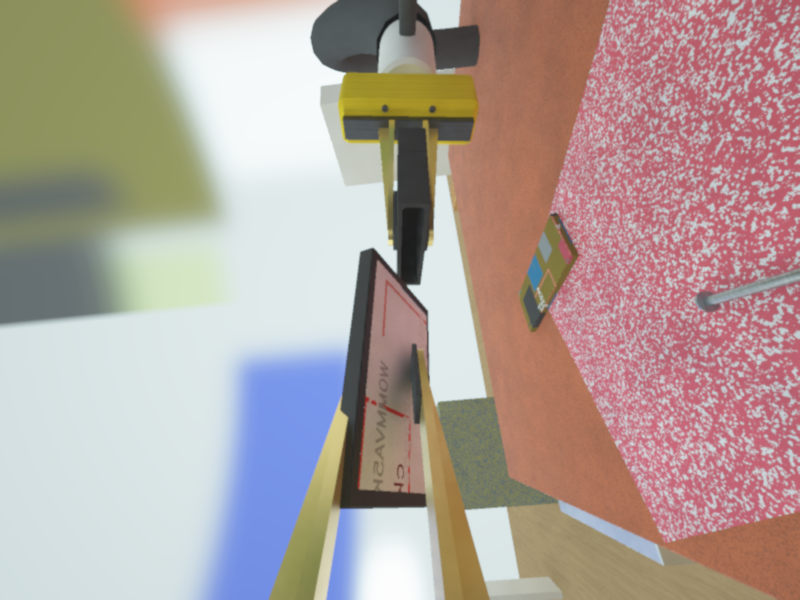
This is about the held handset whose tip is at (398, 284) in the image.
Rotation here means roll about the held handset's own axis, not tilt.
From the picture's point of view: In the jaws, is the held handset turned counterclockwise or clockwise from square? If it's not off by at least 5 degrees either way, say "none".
Counterclockwise
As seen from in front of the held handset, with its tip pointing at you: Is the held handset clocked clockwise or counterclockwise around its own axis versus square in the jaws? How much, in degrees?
Clockwise, 29.2 degrees
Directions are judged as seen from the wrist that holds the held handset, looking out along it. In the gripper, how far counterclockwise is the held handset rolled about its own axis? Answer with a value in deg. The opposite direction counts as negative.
29.2
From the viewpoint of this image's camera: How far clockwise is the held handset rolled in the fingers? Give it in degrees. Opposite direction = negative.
-29.2
